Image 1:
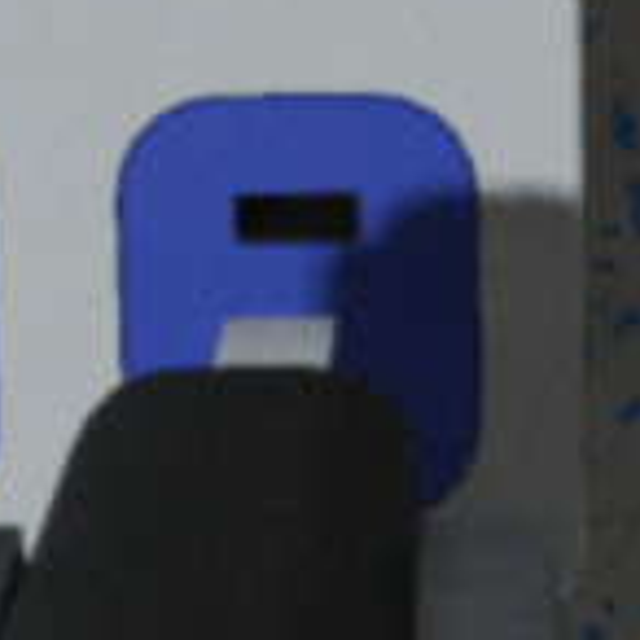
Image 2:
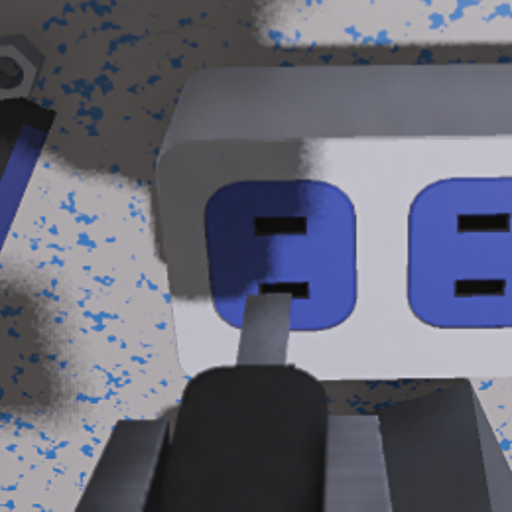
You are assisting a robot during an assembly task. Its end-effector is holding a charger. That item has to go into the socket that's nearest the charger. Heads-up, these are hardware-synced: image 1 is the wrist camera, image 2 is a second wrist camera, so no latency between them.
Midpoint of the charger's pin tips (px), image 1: (283, 432)
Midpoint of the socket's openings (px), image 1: (299, 311)
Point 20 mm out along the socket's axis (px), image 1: (271, 460)
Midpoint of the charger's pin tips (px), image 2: (271, 331)
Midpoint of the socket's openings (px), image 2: (282, 259)
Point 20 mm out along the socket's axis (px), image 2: (272, 348)
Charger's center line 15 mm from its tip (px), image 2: (262, 413)
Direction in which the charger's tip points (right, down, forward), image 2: [-0.02, -0.41, 0.91]
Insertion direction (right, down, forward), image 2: [-0.02, -0.41, 0.91]
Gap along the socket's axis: 16.7 mm
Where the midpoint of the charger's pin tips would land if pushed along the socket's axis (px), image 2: (279, 259)
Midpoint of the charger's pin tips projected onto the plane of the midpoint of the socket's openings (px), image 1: (305, 311)

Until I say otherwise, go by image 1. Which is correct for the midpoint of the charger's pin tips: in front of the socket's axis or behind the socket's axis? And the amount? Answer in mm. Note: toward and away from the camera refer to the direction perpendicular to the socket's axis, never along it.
0.1 mm in front

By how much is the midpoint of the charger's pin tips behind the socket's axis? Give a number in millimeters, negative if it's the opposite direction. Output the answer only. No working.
-0.1

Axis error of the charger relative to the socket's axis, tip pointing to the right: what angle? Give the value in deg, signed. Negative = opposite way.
0
